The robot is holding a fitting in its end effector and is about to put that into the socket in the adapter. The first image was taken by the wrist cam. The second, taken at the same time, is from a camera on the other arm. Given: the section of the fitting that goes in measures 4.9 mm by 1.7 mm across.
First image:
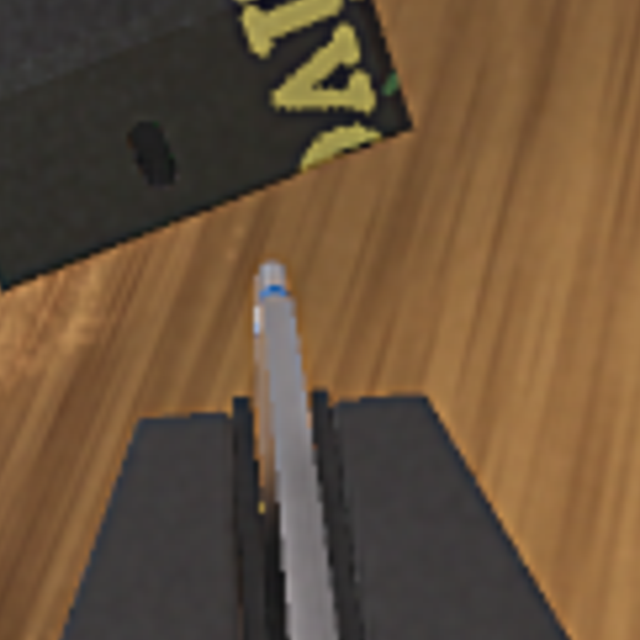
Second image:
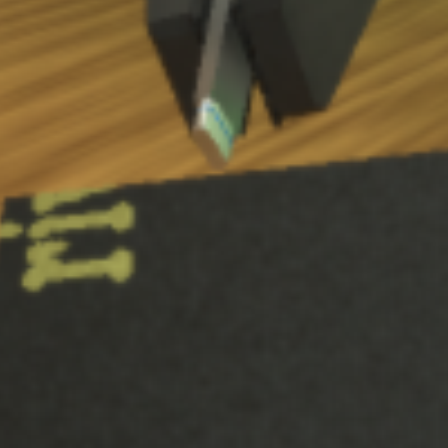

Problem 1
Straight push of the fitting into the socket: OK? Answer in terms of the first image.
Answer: Not yet. Tilt the fitting's tail end 9° right and 5° farther from the camera, pivoting on its tip. Twist it 23° counterclockwise, as seen from its tail end. Move the fitting 0.004 m left. Then push it straight in.
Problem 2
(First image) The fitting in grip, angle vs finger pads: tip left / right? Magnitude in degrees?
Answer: 0°
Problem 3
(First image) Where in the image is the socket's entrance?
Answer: x=153, y=156
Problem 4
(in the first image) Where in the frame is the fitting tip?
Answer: x=270, y=296
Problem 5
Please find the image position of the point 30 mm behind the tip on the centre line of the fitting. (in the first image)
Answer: x=300, y=614
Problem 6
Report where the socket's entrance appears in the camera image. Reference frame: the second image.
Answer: x=270, y=278
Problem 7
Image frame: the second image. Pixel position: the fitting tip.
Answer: x=210, y=149
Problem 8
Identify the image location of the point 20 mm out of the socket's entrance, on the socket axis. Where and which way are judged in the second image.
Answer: x=254, y=164
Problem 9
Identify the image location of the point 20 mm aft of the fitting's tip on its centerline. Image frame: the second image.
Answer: x=231, y=46
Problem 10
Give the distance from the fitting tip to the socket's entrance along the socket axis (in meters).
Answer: 0.023 m
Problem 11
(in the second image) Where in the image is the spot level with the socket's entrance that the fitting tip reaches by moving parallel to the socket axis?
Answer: x=221, y=278
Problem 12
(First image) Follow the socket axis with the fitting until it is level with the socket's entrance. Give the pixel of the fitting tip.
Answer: x=200, y=131
